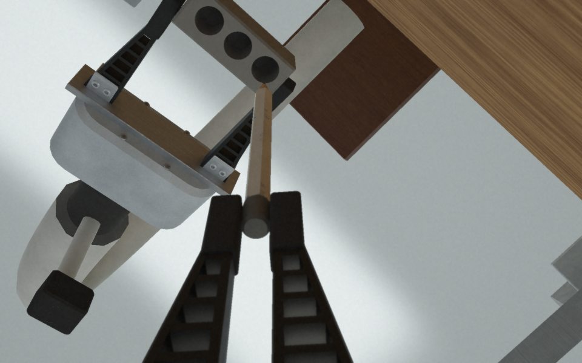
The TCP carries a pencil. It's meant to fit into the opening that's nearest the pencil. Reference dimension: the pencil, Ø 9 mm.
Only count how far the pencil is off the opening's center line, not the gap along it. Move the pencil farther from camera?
Yes
